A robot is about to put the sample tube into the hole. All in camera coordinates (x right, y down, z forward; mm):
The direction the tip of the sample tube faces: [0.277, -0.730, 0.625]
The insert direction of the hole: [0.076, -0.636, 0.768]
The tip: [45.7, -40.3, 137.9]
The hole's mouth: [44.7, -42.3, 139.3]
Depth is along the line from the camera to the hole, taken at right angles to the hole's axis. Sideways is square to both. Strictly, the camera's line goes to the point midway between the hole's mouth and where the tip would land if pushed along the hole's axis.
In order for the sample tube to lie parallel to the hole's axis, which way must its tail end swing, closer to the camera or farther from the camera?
closer
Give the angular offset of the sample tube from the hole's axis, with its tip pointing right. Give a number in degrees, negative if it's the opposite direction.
15.0
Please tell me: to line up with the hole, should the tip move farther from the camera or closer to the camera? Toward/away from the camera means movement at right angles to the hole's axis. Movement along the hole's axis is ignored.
closer
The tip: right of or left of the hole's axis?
right
